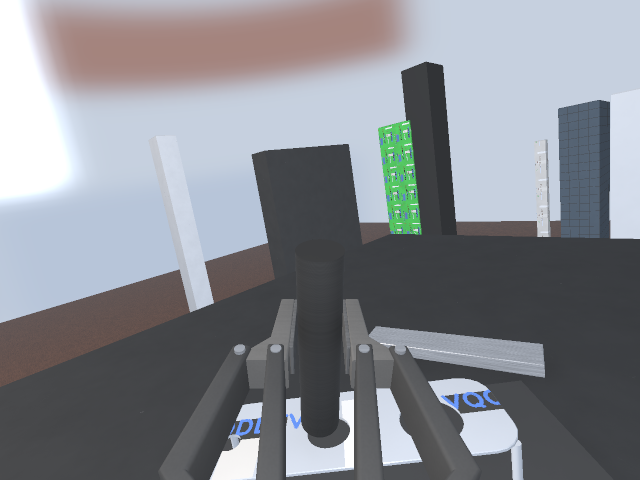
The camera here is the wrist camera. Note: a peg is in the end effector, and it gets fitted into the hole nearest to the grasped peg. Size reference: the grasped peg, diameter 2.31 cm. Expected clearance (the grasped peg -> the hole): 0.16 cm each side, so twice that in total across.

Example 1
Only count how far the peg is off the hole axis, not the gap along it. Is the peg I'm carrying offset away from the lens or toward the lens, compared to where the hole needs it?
It's offset away from the lens.
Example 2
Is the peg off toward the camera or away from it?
away
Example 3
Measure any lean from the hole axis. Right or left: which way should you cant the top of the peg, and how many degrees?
Left, 6.9 degrees
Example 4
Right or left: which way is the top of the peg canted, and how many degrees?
Right, 6.9 degrees
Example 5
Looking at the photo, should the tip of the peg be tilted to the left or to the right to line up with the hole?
To the right.
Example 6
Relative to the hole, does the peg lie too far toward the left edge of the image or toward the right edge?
It lies too far toward the left edge.
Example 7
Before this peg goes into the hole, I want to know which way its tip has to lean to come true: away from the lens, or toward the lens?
Toward the lens
